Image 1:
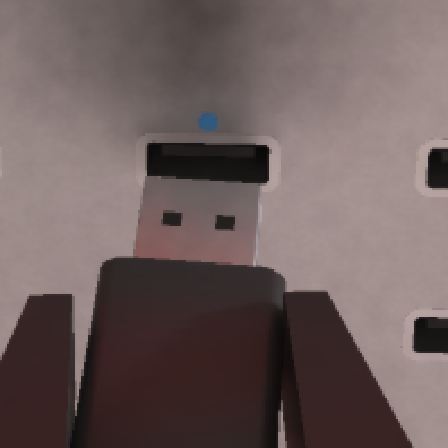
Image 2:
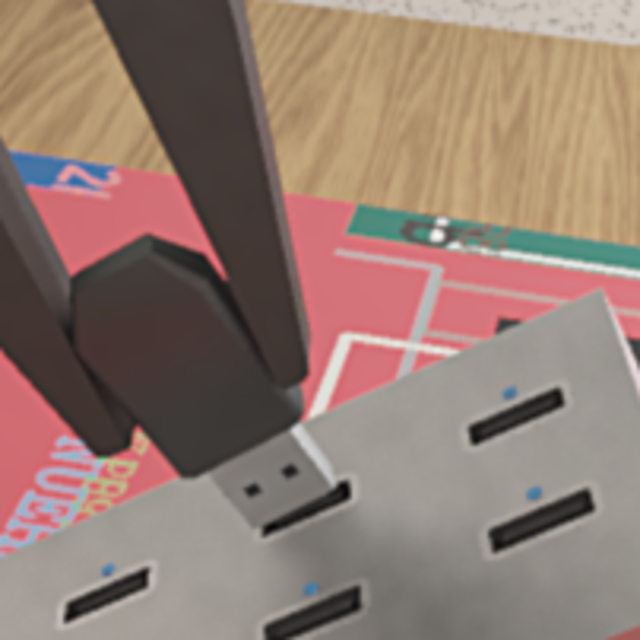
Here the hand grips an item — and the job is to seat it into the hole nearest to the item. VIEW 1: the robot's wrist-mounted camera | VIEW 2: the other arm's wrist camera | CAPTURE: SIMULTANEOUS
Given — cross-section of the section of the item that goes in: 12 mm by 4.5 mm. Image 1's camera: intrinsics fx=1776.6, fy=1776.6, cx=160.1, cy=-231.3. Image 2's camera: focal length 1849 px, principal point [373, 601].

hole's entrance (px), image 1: [207, 162]
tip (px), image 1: [203, 193]
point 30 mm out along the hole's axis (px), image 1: [202, 383]
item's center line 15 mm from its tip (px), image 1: [190, 311]
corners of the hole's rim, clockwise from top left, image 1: [146, 141], [270, 144], [268, 184], [146, 181]
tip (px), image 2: [293, 499]
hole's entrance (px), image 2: [306, 508]
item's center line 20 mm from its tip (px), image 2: [207, 389]
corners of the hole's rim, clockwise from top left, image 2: [261, 516], [350, 477], [352, 499], [261, 539]
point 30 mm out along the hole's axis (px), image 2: [191, 318]
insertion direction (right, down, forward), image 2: [0.43, 0.71, 0.56]
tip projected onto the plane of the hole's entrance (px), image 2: [303, 516]
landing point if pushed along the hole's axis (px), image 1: [203, 175]

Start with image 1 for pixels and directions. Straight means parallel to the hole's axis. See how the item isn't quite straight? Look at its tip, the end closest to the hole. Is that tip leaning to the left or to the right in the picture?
Right

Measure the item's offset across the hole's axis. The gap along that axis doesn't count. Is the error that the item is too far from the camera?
Yes

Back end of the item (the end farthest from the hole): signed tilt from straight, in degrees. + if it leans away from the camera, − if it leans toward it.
7°

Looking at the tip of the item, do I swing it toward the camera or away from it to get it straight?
Away
